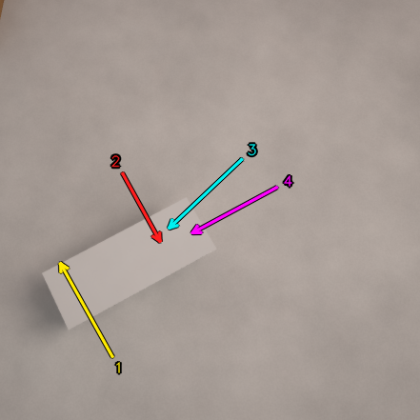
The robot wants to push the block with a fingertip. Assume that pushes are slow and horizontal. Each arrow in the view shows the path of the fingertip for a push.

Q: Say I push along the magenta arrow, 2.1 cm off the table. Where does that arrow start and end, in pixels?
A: From [276, 187] to [192, 232]

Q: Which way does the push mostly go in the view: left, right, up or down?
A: left

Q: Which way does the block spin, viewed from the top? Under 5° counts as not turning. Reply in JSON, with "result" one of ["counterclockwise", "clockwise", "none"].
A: {"result": "none"}
